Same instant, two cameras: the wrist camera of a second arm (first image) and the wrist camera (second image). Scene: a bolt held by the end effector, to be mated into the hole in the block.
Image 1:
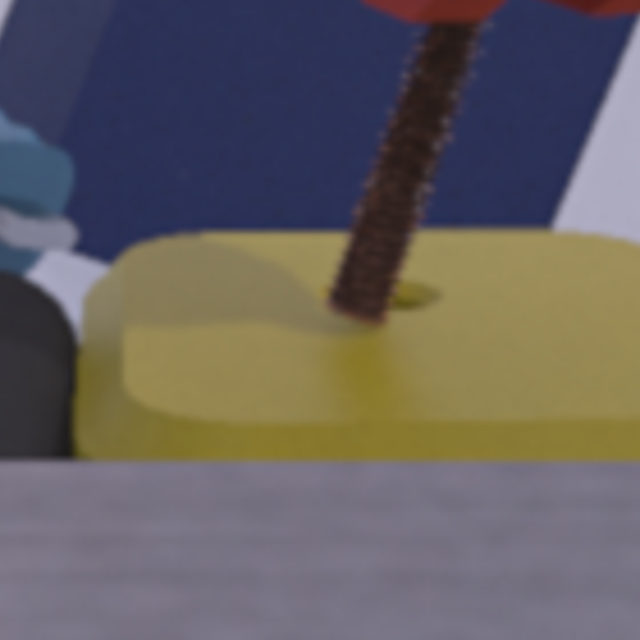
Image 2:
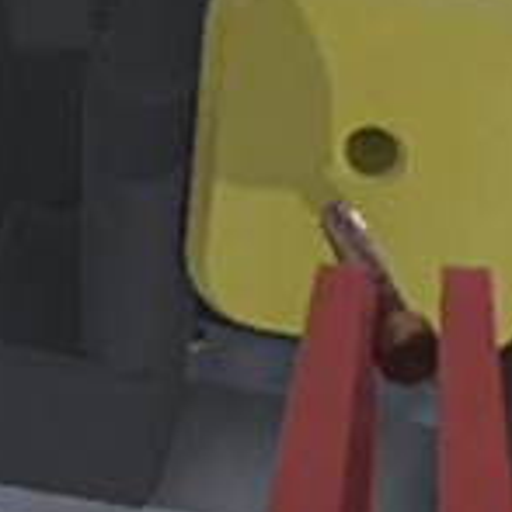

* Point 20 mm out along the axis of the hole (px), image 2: (353, 302)
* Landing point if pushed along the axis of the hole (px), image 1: (353, 329)
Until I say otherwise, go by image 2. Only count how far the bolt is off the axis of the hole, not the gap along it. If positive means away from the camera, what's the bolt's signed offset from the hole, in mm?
+5.4 mm
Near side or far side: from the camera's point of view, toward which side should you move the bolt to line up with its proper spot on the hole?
Near side
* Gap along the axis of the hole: 0.6 mm
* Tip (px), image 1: (353, 315)
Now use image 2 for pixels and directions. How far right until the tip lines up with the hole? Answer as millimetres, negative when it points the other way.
+2.0
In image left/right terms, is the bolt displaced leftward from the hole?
Yes
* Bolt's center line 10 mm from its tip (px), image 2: (371, 284)
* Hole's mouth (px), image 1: (380, 294)
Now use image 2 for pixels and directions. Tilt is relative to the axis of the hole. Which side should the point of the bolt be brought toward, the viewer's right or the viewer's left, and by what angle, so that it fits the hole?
The viewer's right, 19°
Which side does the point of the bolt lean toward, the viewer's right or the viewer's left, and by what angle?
The viewer's left, 19°
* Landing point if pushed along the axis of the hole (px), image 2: (336, 212)
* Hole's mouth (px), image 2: (370, 155)
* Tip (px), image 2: (336, 216)
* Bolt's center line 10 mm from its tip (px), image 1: (431, 91)
